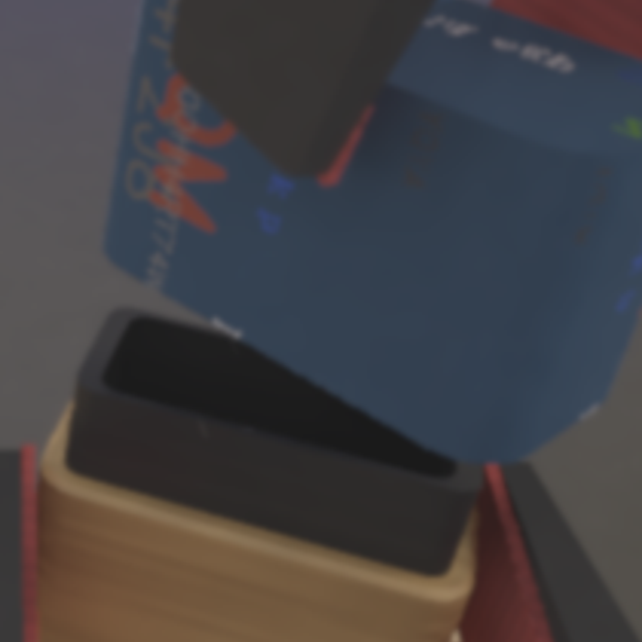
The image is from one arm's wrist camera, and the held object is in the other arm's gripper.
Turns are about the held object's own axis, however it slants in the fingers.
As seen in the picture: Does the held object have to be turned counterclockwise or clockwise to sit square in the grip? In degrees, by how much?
Clockwise, 15.0°

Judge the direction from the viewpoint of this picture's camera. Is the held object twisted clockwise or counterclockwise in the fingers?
Counterclockwise

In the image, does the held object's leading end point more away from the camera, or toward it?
Away

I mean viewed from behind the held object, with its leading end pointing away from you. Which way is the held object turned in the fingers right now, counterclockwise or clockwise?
Counterclockwise

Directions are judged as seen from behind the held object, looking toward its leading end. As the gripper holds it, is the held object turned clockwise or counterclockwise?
Counterclockwise
